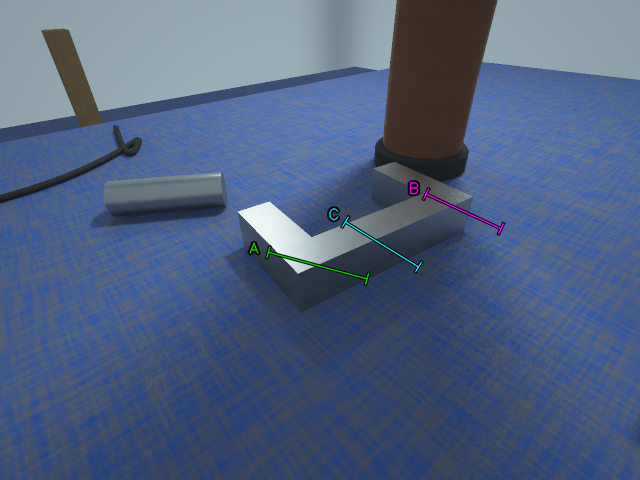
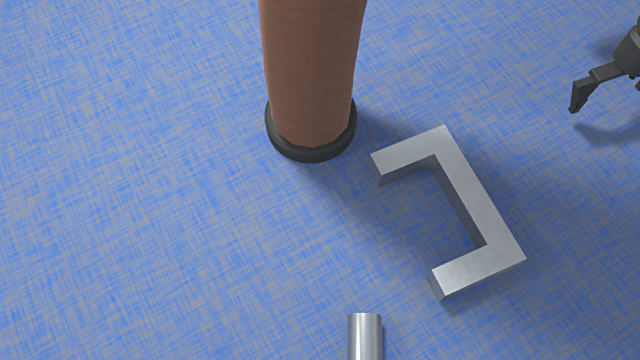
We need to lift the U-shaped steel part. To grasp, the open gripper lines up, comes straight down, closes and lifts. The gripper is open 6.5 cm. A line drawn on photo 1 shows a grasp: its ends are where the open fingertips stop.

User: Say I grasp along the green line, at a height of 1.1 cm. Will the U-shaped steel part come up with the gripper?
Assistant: No.
